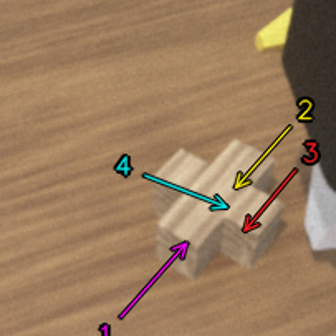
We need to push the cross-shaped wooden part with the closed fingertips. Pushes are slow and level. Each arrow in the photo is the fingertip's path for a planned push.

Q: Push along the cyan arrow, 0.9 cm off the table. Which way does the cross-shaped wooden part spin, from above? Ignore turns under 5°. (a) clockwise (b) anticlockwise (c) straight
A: a

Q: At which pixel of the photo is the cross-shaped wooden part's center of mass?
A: [215, 208]

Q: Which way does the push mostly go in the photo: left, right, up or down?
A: right
